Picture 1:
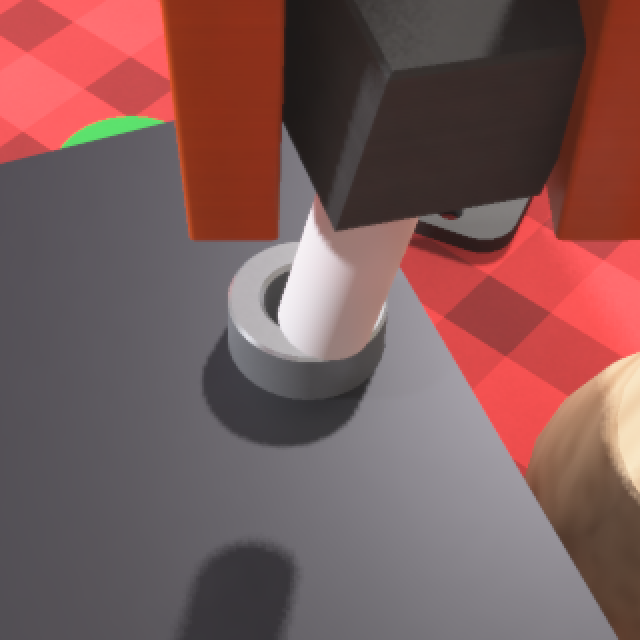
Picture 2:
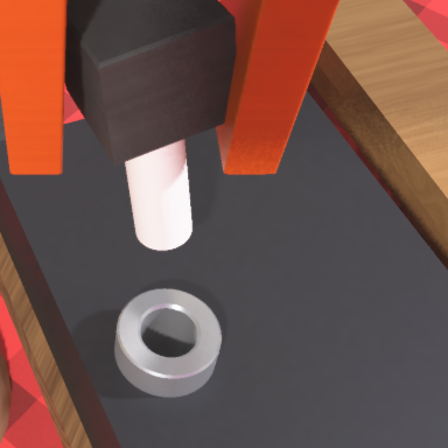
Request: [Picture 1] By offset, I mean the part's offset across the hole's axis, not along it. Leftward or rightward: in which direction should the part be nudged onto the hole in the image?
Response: Leftward
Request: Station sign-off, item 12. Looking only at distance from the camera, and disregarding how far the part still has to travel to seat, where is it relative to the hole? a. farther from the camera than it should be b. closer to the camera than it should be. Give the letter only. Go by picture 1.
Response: b
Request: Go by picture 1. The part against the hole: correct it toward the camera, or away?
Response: away
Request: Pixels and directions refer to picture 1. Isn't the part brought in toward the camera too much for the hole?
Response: Yes
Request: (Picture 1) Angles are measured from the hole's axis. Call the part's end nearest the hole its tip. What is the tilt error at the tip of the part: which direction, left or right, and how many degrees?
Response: Left, 10°
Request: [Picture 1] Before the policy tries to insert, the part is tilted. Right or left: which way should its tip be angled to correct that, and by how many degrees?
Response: Right, 10 degrees
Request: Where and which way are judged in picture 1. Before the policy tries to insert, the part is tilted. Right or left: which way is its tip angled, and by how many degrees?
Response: Left, 10 degrees
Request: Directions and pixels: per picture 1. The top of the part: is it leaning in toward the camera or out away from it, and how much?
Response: In toward the camera, 4 degrees
